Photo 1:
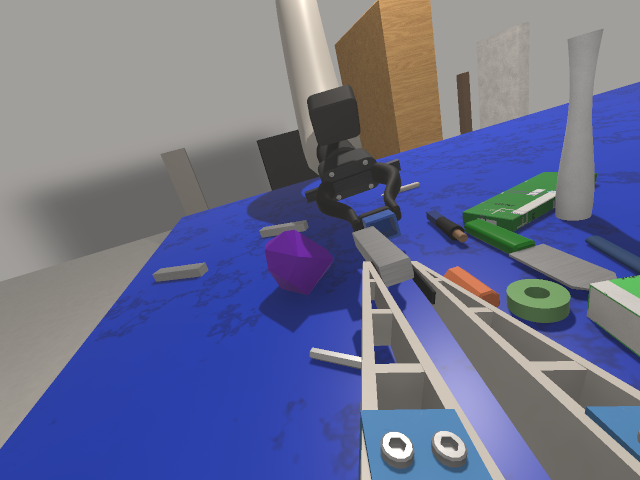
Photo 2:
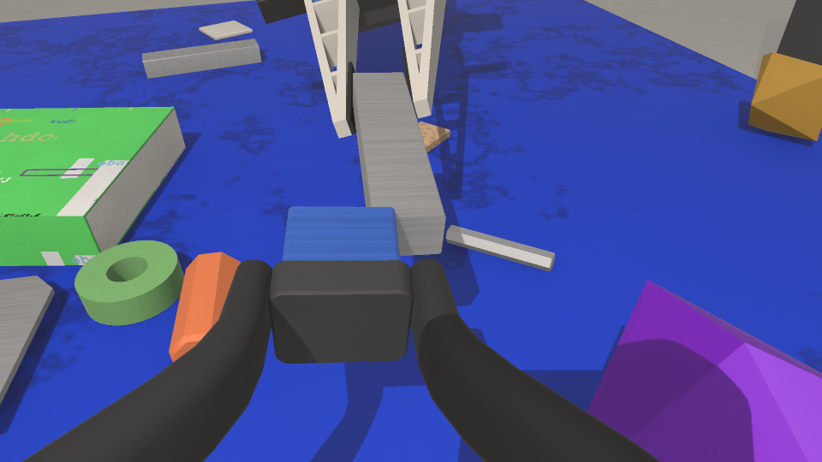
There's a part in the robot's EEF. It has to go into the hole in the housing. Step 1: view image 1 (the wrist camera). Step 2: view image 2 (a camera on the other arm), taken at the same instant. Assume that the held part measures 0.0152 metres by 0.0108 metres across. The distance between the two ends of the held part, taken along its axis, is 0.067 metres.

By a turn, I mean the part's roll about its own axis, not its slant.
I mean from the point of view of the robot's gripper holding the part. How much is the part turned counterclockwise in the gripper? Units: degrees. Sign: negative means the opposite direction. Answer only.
17.4

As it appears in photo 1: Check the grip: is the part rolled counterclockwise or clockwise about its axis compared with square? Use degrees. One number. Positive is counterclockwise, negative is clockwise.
17.4

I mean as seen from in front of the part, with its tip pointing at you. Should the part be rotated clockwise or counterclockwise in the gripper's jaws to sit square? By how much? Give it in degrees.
counterclockwise, 17.4 degrees
